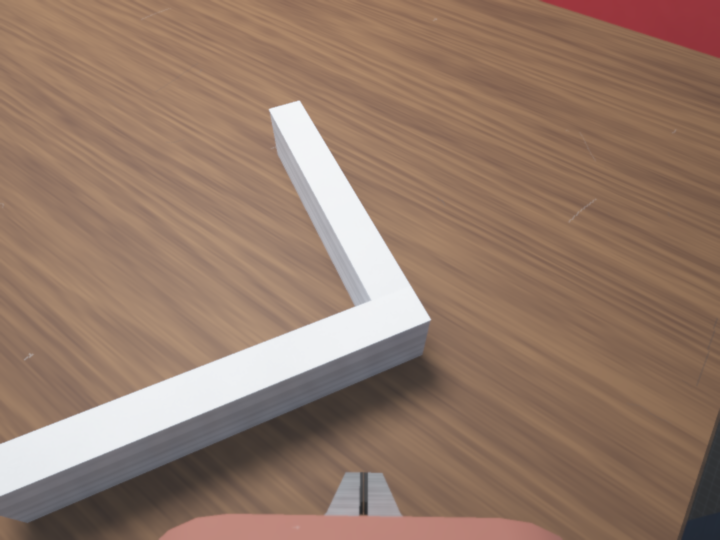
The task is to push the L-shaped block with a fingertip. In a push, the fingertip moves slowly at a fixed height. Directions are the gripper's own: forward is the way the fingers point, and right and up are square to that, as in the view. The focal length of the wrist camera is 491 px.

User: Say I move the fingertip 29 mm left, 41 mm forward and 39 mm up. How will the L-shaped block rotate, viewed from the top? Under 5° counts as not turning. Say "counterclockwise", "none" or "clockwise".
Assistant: none
